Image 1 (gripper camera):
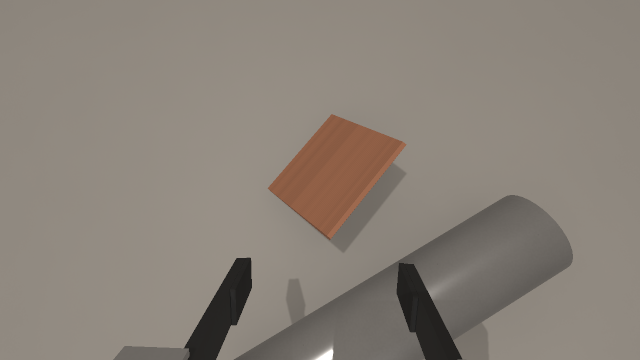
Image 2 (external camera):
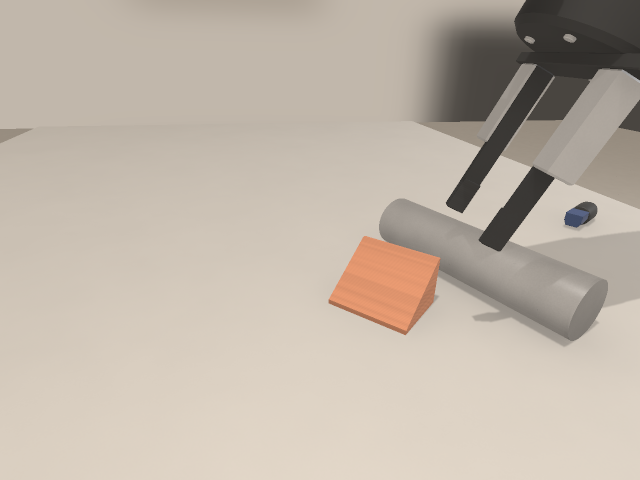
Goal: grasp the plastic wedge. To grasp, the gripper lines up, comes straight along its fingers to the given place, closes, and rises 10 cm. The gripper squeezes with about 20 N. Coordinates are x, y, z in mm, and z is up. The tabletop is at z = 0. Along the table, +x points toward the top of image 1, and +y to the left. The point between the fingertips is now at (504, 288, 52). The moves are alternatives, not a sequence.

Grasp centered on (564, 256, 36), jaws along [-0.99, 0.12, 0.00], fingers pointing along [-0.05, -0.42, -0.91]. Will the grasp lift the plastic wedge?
No.

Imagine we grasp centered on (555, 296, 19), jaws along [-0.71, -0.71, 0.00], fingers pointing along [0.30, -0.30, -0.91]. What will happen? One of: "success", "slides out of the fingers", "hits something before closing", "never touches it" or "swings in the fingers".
hits something before closing

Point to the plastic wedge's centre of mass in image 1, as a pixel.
(340, 178)

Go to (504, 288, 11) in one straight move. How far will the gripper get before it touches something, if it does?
About 19 mm

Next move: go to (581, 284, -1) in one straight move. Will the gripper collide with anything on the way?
Yes

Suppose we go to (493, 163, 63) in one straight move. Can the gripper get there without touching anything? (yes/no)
yes
